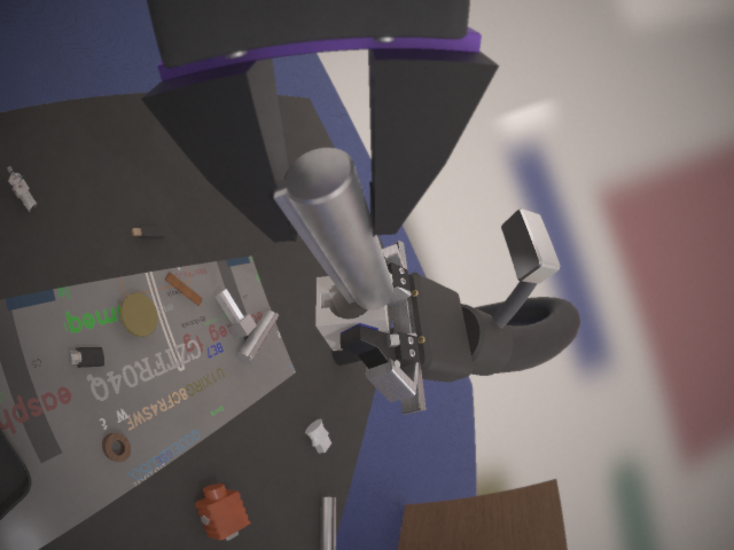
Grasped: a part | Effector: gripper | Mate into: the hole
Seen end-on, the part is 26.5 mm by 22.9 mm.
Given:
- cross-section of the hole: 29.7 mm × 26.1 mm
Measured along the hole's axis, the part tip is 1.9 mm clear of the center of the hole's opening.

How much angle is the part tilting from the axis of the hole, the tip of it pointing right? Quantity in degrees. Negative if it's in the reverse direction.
5
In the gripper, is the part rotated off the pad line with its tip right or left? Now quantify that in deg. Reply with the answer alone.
Right, 10°
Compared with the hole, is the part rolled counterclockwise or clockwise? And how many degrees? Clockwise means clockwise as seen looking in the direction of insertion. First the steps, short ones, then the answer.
Across its tip, its midline runs from [352, 297] to [394, 284]
Matched to the hole, that would run from [352, 294] to [394, 288]
So it's rolled about 10° counterclockwise
So: Counterclockwise, 10°
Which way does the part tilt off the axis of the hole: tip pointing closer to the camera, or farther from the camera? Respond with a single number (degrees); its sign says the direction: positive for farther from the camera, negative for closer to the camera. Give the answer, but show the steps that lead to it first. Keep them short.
If it were straight, the part would be seen about 29° from end-on
It's seen about 23° from end-on
Its tail end leans 29 - 23 = 6° closer to the camera, so its tip points farther from the camera
So: 6
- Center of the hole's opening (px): [349, 297]
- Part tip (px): [373, 291]
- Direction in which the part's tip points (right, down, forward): [0.17, 0.41, 0.90]
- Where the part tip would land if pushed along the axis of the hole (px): [373, 292]
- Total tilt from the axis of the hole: 8°
